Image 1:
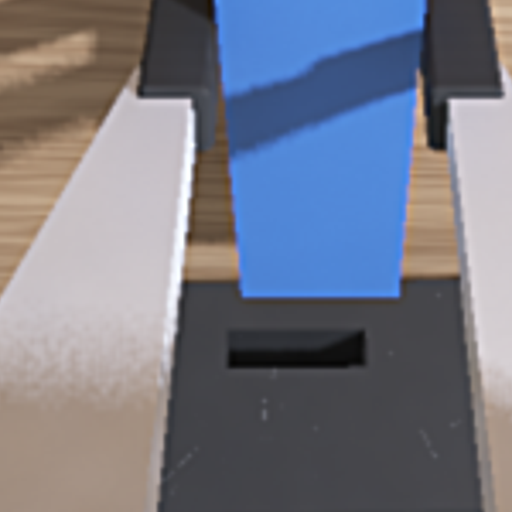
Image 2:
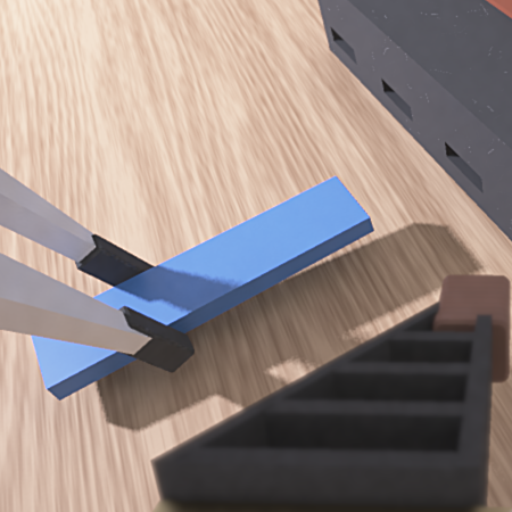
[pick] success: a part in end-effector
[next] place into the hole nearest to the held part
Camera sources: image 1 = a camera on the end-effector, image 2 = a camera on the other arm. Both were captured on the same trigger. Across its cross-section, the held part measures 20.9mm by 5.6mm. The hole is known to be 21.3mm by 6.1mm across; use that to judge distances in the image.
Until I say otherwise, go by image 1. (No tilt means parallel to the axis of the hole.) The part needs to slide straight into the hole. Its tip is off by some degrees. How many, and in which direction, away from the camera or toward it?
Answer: 3 degrees, toward the camera.
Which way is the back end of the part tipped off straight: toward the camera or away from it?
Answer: The back end is tipped away from the camera.
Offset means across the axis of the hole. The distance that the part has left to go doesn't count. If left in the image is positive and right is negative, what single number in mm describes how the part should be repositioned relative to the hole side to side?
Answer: +2.6 mm
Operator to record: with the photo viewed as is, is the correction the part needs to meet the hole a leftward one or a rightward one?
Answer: Leftward
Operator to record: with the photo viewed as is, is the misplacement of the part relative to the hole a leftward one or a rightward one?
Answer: Rightward
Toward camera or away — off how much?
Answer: 1.8 mm toward the camera.
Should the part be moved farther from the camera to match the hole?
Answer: Yes
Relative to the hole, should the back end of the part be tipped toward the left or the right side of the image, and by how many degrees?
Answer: Toward the right side, 2 degrees
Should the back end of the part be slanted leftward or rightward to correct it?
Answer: It should be slanted rightward.
